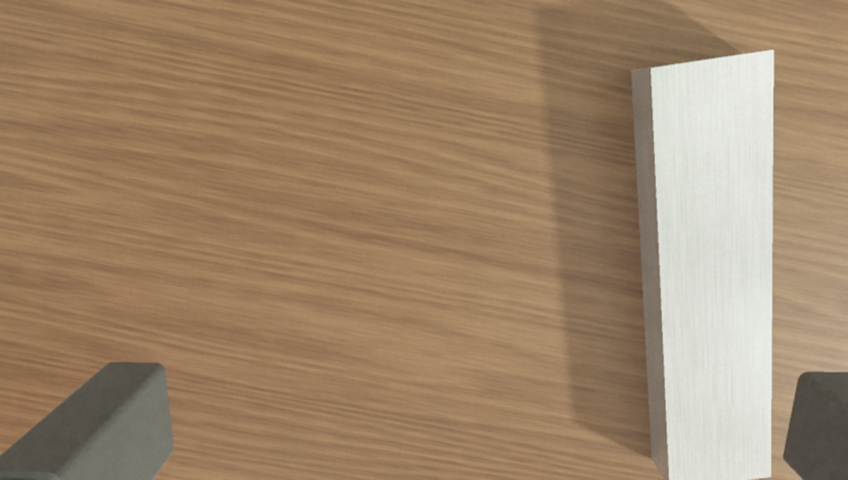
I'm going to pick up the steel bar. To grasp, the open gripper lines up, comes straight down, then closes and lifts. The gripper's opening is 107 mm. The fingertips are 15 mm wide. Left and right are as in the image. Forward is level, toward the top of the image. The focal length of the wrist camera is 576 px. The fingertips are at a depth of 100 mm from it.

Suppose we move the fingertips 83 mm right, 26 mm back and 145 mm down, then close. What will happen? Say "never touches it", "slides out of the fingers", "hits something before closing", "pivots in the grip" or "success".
success
